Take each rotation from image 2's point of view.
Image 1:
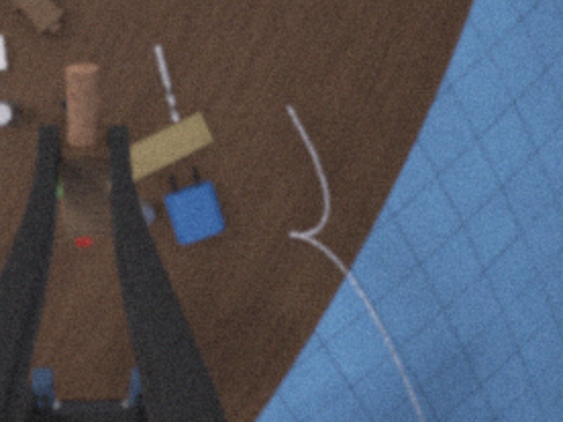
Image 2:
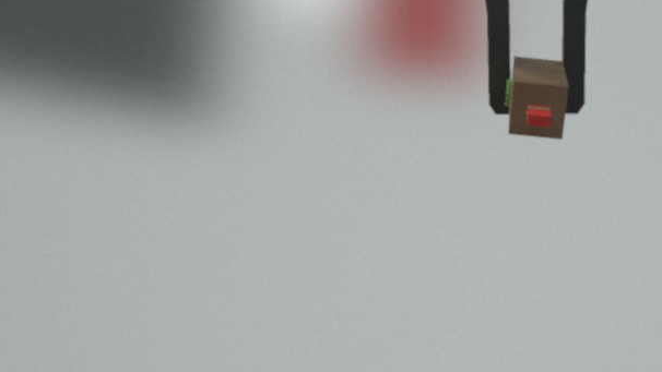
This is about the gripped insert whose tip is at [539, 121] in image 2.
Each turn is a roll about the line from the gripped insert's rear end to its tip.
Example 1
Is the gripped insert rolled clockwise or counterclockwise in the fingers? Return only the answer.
Clockwise
